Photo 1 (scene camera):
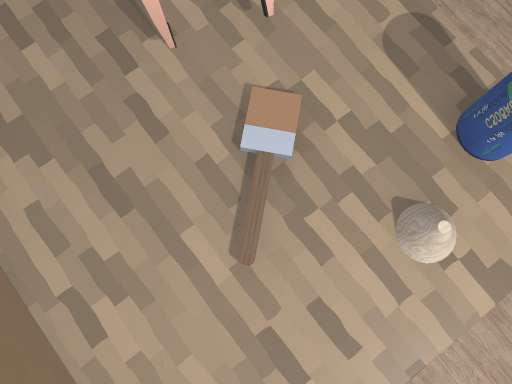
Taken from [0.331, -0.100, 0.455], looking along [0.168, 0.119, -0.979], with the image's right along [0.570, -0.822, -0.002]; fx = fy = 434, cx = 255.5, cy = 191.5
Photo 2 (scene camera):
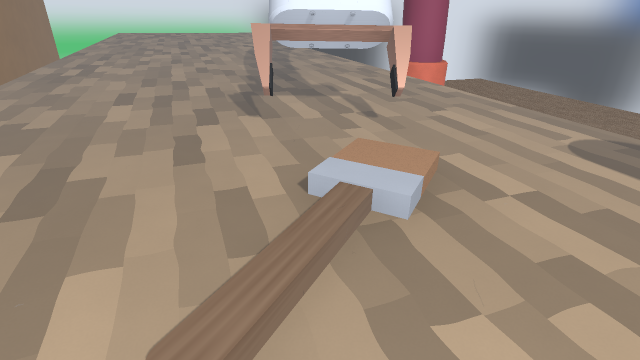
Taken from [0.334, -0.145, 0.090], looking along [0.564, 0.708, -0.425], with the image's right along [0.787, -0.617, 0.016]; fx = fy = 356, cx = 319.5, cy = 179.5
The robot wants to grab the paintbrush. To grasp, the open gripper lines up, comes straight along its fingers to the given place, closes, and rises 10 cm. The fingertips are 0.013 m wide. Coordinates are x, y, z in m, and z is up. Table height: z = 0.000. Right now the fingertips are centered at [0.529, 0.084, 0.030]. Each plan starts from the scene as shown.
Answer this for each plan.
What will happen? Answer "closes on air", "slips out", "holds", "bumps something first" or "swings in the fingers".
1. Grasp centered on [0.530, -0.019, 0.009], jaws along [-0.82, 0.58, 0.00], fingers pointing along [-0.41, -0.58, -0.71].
bumps something first
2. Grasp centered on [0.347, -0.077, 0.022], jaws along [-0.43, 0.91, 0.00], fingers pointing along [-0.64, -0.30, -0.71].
closes on air
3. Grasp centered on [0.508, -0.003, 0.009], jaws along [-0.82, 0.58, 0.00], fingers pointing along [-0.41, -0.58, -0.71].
slips out
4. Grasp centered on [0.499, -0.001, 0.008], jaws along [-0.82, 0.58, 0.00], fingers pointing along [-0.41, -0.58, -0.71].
slips out
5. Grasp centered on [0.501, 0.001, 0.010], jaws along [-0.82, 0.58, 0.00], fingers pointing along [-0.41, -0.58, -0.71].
slips out
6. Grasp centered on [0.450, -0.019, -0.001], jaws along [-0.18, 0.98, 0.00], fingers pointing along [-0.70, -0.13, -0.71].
bumps something first
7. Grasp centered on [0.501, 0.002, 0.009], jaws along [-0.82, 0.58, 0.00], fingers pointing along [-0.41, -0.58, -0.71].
slips out
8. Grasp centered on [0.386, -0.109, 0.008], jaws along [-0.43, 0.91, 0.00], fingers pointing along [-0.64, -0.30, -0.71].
bumps something first
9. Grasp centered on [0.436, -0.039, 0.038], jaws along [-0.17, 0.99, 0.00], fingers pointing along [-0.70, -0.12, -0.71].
closes on air
